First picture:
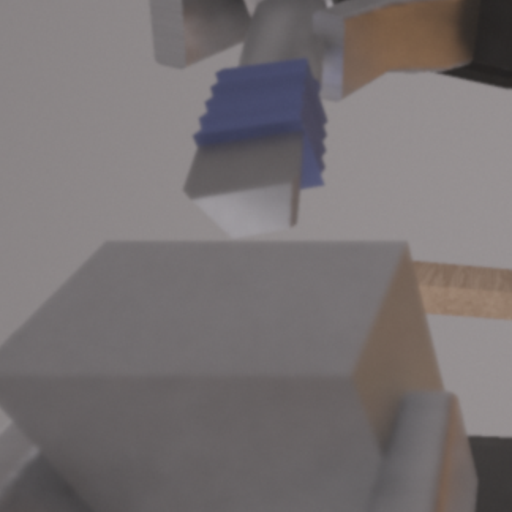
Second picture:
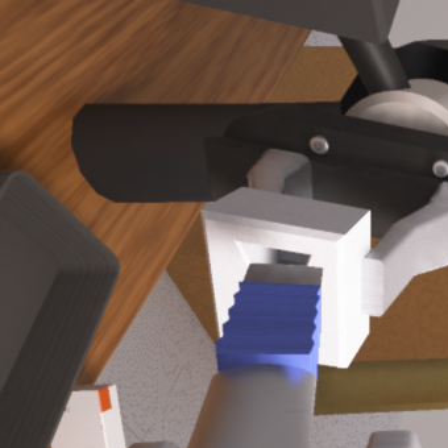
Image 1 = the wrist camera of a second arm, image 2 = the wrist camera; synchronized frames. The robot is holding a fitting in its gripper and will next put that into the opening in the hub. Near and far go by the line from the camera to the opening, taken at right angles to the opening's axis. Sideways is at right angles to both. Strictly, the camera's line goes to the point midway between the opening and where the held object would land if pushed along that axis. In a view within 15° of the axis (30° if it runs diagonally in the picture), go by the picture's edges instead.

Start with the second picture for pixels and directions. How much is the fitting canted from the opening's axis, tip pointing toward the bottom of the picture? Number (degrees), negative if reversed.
-13
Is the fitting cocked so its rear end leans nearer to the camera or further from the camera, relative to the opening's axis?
Nearer
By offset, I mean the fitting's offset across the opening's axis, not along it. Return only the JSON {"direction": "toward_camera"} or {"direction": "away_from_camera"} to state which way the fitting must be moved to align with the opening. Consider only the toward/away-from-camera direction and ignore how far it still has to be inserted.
{"direction": "away_from_camera"}
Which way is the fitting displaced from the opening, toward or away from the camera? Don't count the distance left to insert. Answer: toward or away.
toward
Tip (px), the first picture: (252, 212)
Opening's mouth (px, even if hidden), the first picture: (291, 306)
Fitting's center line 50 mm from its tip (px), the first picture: (285, 37)
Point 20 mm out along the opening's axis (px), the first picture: (357, 189)
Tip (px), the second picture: (288, 278)
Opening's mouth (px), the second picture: (275, 266)
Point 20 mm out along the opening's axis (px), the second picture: (216, 318)
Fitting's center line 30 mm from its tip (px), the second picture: (265, 382)
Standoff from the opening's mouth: 10.1 mm
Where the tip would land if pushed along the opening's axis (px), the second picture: (312, 256)
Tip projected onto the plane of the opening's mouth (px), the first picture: (203, 276)
